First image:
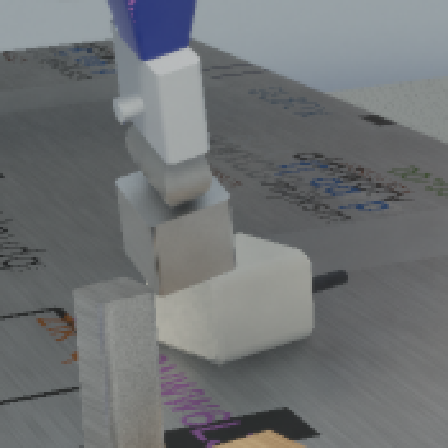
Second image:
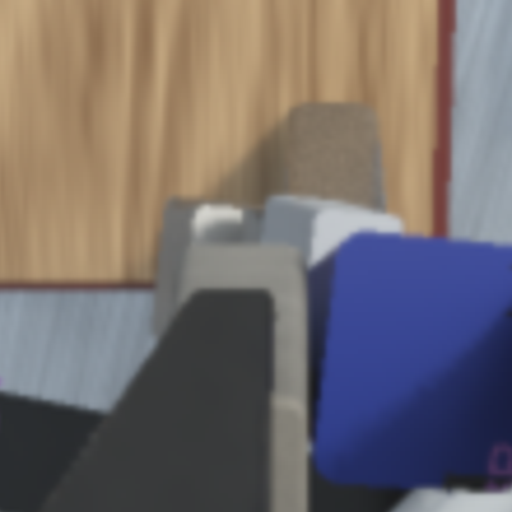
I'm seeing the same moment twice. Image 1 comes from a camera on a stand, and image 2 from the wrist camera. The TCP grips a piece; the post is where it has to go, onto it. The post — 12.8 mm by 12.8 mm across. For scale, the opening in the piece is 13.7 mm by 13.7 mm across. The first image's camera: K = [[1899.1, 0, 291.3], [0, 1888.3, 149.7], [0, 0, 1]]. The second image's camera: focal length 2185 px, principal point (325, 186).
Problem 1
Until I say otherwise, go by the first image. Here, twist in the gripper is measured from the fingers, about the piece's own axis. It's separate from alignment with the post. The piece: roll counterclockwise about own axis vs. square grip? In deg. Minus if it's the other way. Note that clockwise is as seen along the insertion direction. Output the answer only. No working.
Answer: -6
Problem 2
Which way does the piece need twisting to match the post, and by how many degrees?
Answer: Counterclockwise, 9°
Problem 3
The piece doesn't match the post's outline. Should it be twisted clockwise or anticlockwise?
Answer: anticlockwise
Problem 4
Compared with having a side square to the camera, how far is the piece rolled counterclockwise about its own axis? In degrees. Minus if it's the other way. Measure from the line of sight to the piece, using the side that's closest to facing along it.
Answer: 21
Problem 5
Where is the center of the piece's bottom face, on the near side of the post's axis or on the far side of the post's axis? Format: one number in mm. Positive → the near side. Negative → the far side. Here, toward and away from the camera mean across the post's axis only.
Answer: -2
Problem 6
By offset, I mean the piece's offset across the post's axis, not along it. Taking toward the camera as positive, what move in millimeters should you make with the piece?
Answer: 2 mm
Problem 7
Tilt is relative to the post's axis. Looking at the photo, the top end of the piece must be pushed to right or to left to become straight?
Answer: right
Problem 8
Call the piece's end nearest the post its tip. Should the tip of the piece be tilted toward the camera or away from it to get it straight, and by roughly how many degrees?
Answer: Toward the camera, 24°
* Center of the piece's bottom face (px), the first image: (180, 259)
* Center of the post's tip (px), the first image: (113, 290)
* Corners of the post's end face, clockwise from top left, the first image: (68, 289), (125, 276), (159, 290), (101, 304)
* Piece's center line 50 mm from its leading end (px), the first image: (155, 47)
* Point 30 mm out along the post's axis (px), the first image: (103, 139)
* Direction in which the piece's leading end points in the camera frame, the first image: [0.05, 0.80, 0.60]
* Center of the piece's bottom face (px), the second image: (228, 274)
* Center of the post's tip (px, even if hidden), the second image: (337, 295)
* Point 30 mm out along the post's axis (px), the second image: (341, 416)
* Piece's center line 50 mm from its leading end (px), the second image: (343, 324)
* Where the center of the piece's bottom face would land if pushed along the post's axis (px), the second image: (229, 258)
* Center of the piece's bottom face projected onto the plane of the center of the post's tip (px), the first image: (181, 281)
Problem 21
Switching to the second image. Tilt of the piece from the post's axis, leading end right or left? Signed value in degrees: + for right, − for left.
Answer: -14
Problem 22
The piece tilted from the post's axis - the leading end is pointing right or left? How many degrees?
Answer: Left, 14°
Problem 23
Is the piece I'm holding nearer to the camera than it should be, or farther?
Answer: It's nearer than it should be.
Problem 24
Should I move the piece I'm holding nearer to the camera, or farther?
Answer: I should move it farther.
